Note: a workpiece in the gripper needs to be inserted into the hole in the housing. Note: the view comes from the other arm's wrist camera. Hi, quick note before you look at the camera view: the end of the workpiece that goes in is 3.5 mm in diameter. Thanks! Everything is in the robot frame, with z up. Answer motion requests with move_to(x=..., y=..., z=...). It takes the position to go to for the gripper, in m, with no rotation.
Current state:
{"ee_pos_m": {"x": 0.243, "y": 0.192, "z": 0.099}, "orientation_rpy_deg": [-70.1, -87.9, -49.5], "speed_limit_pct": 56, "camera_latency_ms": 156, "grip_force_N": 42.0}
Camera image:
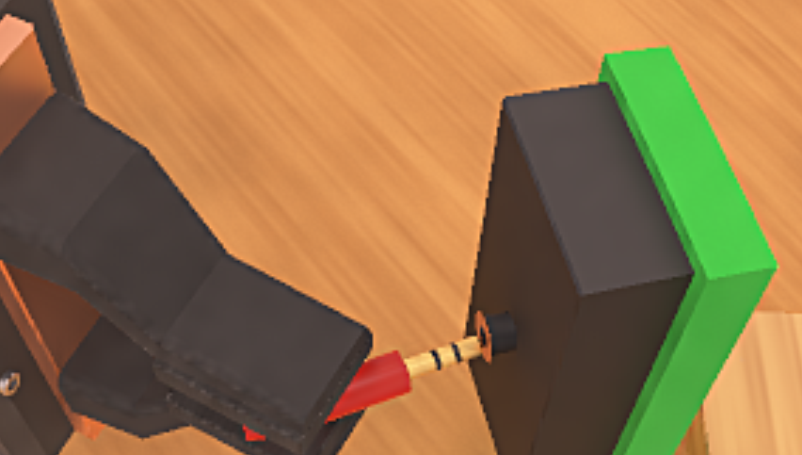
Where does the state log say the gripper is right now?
{"x": 0.243, "y": 0.192, "z": 0.099}

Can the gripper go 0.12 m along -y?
move_to(x=0.243, y=0.072, z=0.099)
